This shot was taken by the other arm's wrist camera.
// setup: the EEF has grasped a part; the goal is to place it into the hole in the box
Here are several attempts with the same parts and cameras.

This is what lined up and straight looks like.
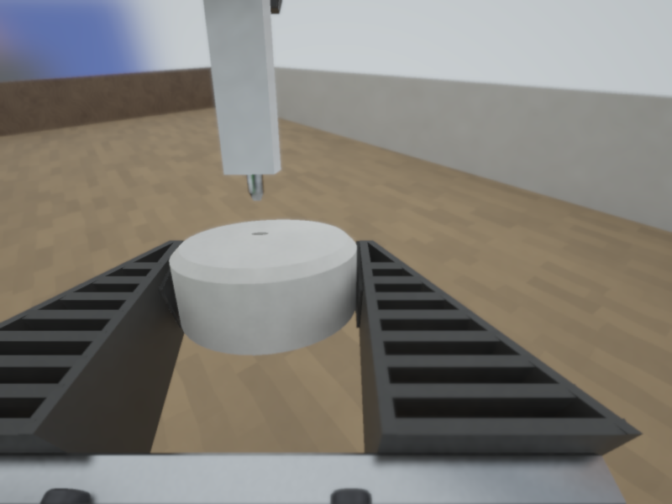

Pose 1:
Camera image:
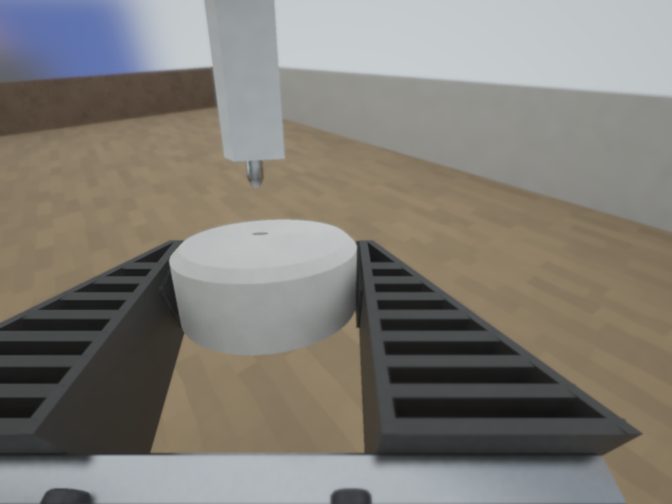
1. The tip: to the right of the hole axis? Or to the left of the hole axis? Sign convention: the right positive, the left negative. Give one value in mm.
0.2
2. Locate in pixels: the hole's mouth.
(260, 233)
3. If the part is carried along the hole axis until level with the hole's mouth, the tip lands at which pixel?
(260, 234)
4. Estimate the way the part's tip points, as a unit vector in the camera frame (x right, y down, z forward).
[0.01, 0.93, 0.37]

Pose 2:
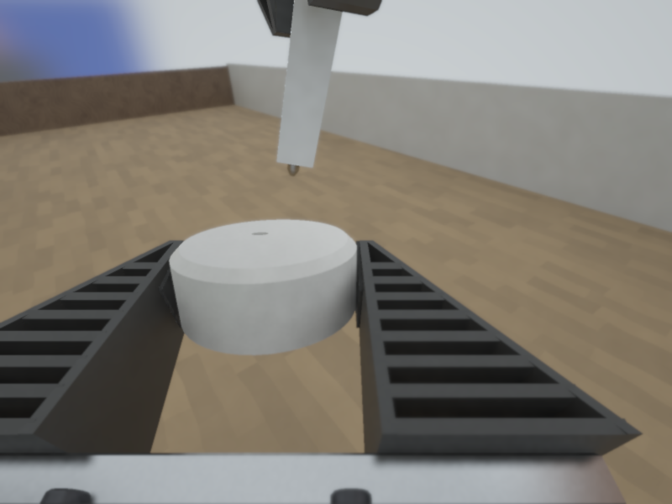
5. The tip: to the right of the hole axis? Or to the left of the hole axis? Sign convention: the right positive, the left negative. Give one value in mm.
9.5
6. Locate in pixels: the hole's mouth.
(260, 233)
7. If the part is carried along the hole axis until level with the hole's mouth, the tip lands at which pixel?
(294, 208)
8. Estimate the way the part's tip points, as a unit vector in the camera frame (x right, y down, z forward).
[-0.22, 0.73, 0.65]

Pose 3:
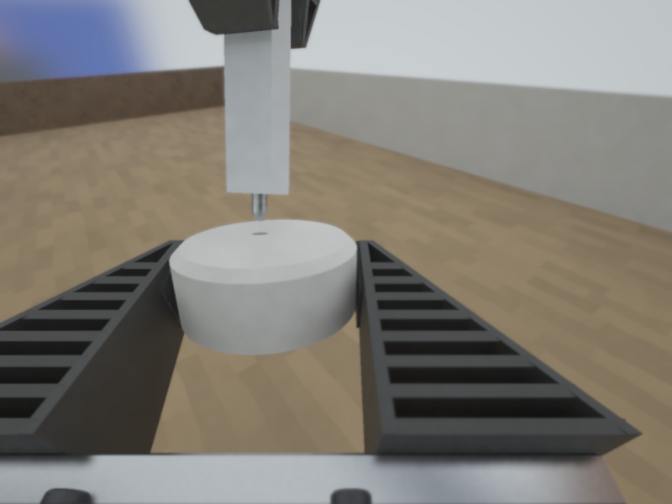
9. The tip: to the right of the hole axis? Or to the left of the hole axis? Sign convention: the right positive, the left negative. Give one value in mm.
0.1
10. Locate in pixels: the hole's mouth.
(260, 233)
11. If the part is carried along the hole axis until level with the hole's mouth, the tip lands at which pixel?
(260, 233)
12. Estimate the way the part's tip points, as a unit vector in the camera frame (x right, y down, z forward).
[-0.04, 0.98, 0.17]

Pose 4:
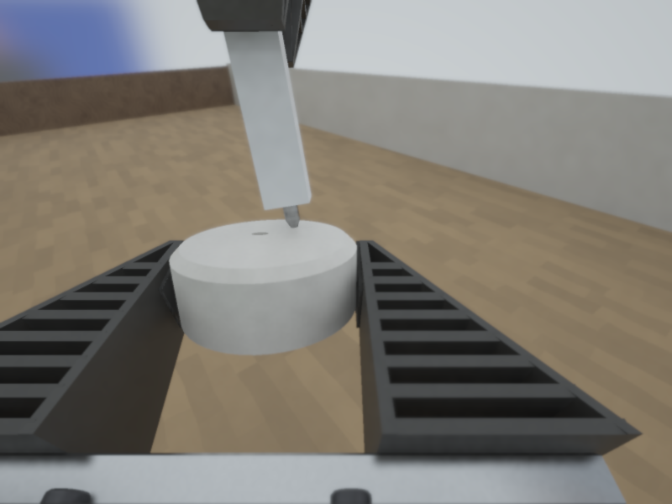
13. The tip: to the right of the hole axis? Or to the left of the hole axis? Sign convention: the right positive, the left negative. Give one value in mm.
8.2
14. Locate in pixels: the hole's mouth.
(260, 233)
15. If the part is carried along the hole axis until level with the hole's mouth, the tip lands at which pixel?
(294, 228)
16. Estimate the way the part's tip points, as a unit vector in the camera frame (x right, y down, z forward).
[0.15, 0.93, 0.33]

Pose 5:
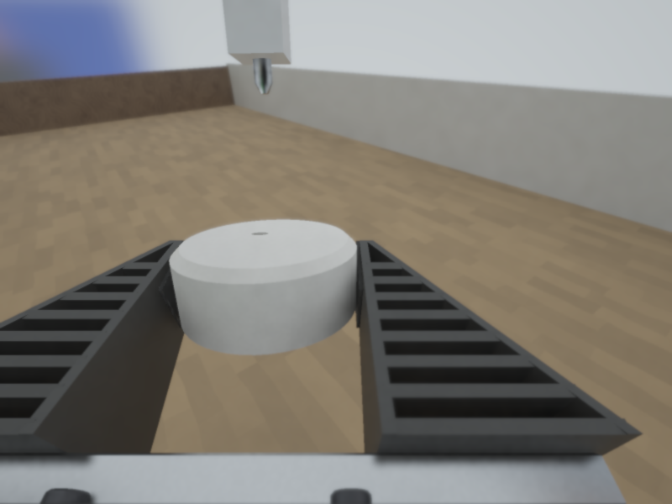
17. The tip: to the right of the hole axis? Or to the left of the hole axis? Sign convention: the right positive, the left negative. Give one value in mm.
3.4
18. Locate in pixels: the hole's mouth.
(260, 233)
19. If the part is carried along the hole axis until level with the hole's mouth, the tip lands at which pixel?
(275, 233)
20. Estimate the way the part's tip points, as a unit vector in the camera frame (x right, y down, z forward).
[0.01, 0.95, 0.33]

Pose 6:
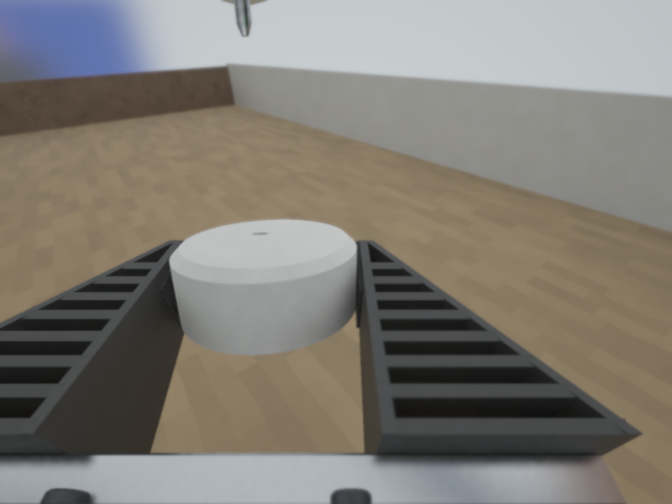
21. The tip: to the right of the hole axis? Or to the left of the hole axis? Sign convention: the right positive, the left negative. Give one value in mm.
0.6
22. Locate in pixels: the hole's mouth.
(260, 233)
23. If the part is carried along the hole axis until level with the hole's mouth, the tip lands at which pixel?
(262, 234)
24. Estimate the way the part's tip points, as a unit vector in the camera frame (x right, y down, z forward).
[0.02, 0.92, 0.40]

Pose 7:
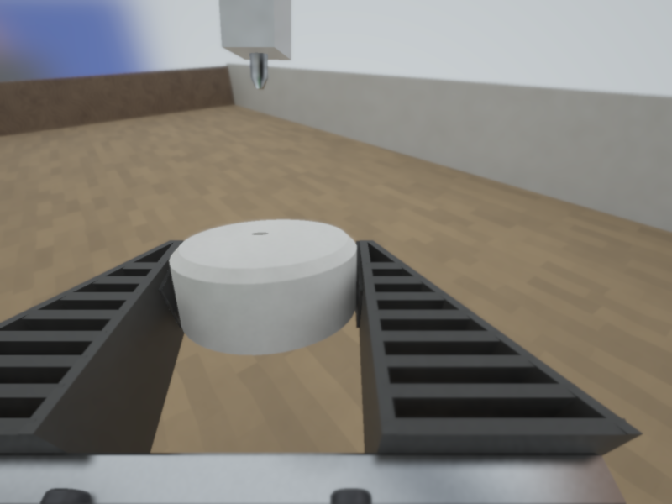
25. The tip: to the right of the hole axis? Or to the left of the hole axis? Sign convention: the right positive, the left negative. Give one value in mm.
2.5
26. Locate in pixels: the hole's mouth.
(260, 233)
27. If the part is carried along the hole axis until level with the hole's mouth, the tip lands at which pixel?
(271, 233)
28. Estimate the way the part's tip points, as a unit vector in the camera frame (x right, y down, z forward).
[-0.04, 0.95, 0.32]
